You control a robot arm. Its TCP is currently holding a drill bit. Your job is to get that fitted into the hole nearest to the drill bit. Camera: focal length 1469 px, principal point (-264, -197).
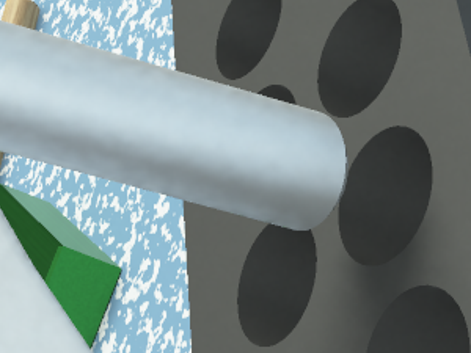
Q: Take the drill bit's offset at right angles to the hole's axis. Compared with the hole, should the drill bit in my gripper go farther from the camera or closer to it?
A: It should go farther from the camera.
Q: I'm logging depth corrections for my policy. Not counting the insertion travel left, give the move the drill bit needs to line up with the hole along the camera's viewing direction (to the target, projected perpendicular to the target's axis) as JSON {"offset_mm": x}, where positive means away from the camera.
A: {"offset_mm": 1}
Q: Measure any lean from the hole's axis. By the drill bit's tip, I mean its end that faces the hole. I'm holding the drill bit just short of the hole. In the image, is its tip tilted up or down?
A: Up
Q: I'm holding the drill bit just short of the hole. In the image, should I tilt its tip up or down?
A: Down
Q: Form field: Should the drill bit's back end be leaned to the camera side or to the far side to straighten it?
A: The back end should be leaned 5.2° to the far side.
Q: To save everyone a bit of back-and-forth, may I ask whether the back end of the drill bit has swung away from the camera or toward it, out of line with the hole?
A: Toward
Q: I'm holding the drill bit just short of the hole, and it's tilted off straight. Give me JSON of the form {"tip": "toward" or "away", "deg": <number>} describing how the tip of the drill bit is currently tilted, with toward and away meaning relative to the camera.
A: {"tip": "away", "deg": 5.2}
